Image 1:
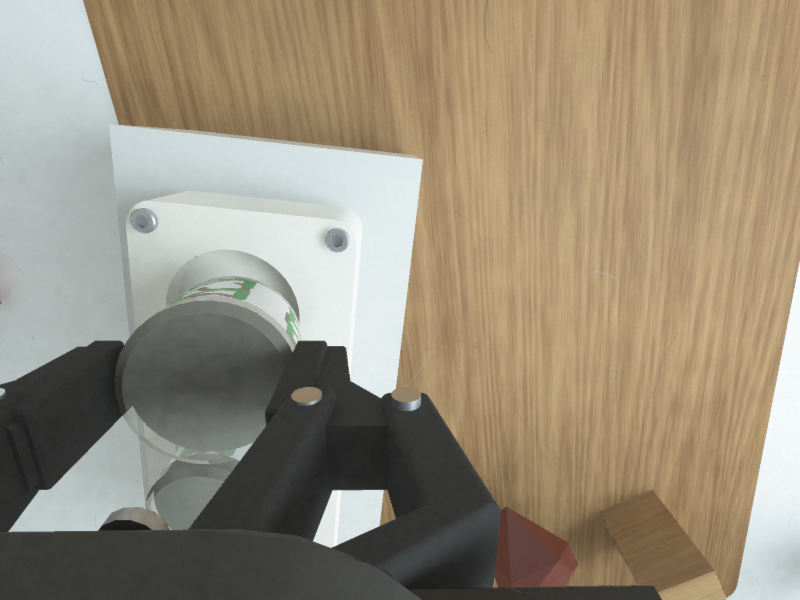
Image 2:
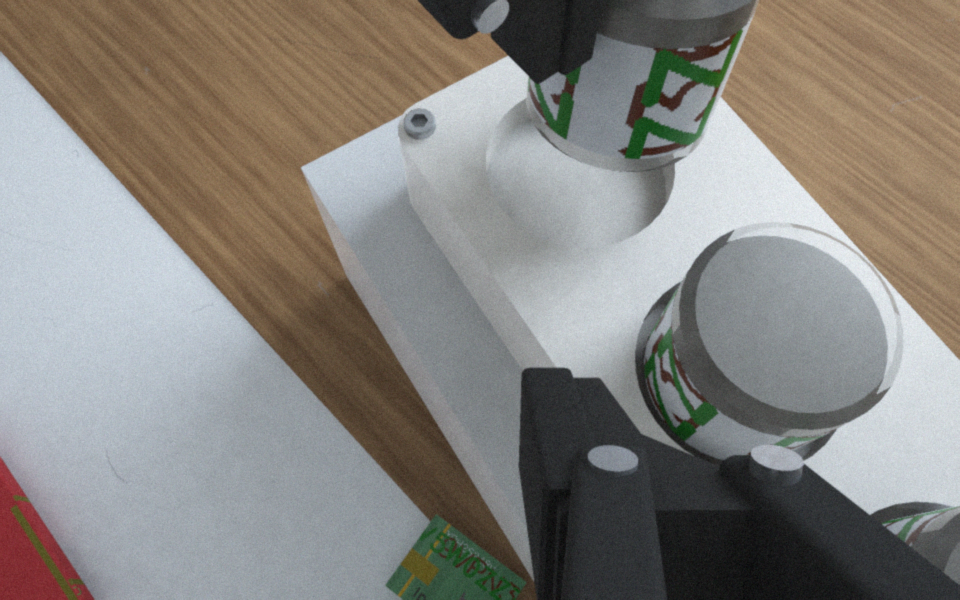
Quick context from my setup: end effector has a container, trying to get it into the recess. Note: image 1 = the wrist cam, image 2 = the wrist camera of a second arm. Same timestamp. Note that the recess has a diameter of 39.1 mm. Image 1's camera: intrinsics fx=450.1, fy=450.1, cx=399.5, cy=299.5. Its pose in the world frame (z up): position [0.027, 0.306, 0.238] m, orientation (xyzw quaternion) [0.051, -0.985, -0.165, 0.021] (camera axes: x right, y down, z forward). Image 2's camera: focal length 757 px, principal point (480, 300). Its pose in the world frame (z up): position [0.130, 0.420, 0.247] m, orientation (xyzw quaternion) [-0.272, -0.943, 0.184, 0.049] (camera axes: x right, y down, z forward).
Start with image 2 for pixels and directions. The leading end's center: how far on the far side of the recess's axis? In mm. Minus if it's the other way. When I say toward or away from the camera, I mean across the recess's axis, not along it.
3.2
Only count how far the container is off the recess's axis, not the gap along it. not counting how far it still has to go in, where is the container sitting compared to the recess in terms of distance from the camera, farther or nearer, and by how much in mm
farther, 3.2 mm
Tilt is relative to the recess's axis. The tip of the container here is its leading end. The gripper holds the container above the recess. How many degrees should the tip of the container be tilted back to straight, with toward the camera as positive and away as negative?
-12.2°
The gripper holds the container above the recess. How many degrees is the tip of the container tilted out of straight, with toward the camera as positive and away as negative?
+12.2°
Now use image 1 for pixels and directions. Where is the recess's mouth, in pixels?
(233, 314)
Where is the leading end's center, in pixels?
(236, 338)
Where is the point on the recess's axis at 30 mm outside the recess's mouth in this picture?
(191, 359)
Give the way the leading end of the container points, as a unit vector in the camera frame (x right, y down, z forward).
[-0.20, -0.20, 0.96]
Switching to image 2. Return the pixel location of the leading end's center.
(614, 112)
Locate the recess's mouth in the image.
(580, 162)
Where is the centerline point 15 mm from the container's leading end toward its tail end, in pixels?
(631, 47)
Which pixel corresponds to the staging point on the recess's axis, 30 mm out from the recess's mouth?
(600, 67)
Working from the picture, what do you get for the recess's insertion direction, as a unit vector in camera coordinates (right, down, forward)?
[0.01, 0.37, 0.93]
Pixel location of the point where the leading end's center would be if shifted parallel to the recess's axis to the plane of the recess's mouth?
(603, 154)
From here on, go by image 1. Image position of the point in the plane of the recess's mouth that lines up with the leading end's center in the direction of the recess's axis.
(251, 318)
